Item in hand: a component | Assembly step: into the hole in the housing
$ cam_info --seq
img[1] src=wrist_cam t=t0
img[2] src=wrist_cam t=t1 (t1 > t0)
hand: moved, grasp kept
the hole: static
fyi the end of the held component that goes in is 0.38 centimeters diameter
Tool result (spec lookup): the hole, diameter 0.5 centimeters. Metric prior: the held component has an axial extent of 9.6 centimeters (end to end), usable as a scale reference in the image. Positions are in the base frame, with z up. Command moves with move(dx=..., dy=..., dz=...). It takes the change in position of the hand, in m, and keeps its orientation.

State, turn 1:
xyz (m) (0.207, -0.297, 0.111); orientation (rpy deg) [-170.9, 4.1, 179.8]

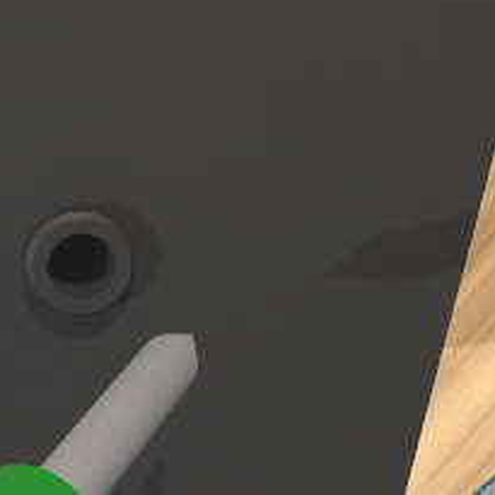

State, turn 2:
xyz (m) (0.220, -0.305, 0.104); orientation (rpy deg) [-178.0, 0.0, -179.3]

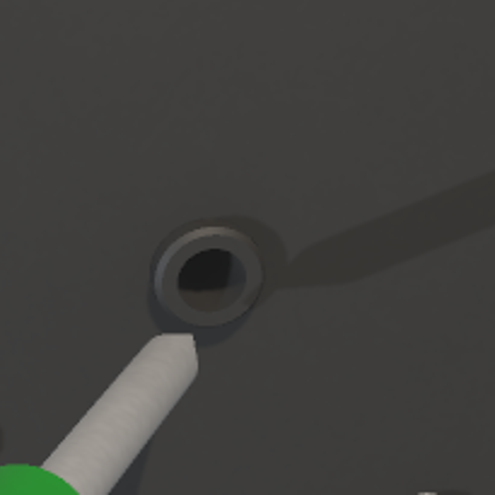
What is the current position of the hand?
(0.220, -0.305, 0.104)
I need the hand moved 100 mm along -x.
move(dx=-0.100, dy=0.000, dz=0.000)
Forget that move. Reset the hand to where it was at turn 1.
move(dx=-0.013, dy=0.008, dz=0.007)
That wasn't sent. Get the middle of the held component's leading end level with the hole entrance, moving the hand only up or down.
move(dx=0.000, dy=0.000, dz=-0.004)
